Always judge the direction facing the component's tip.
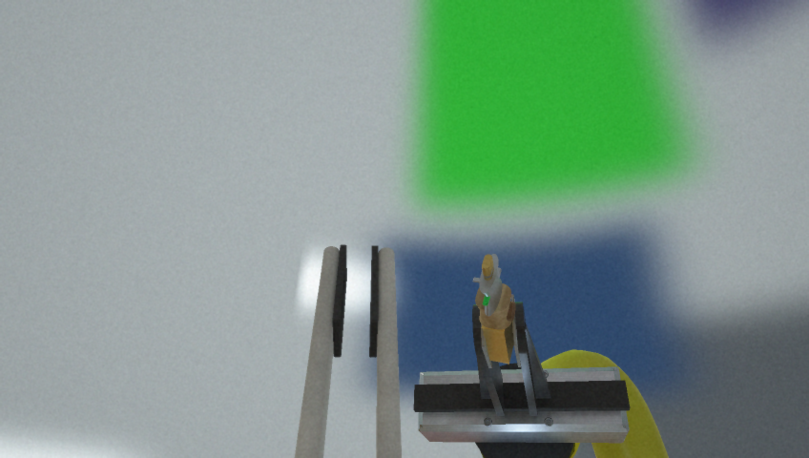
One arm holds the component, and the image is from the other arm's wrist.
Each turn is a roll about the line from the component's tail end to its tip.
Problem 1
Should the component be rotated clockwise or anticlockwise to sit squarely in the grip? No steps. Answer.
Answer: Anticlockwise
